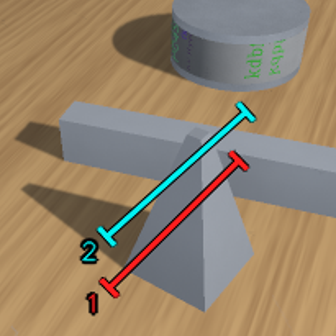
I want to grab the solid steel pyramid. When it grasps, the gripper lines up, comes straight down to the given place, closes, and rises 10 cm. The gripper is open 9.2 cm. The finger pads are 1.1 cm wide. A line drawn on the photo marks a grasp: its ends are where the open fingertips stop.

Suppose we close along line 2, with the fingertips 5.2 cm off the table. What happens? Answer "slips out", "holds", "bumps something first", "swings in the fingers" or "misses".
holds
